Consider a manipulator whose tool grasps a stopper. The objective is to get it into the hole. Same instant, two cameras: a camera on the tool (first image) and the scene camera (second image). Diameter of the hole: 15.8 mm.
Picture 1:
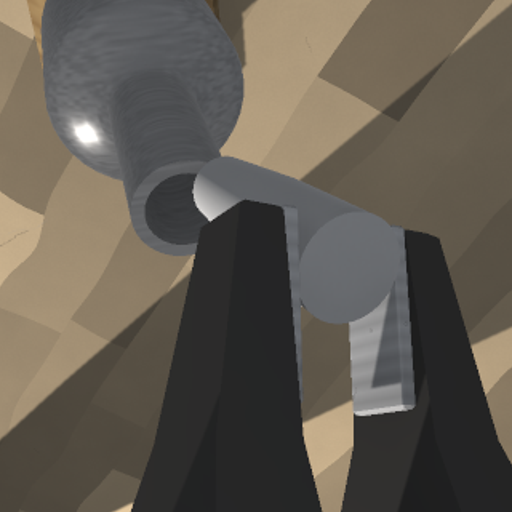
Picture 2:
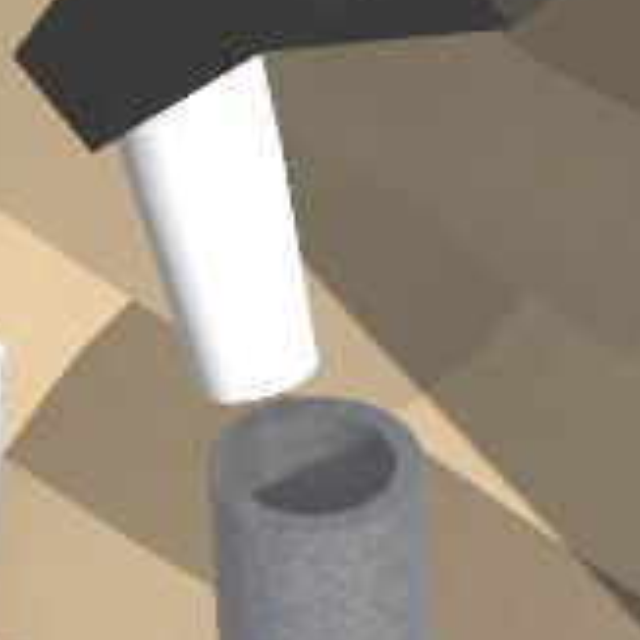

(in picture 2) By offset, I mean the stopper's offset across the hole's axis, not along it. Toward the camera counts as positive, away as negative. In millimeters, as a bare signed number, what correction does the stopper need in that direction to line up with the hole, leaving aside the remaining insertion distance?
7.8
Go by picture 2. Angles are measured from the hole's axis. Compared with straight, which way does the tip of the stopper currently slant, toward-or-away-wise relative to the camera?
Toward the camera
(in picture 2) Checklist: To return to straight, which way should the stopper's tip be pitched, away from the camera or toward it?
The tip should be pitched 14° away from the camera.
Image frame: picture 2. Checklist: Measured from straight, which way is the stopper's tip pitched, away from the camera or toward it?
The tip is pitched 14° toward the camera.
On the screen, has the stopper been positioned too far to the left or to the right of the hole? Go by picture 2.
It has been positioned too far to the left.
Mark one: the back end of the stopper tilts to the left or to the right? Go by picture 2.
left
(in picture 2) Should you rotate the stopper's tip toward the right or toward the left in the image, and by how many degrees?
Toward the left, 10°
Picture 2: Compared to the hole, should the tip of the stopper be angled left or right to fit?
Left.
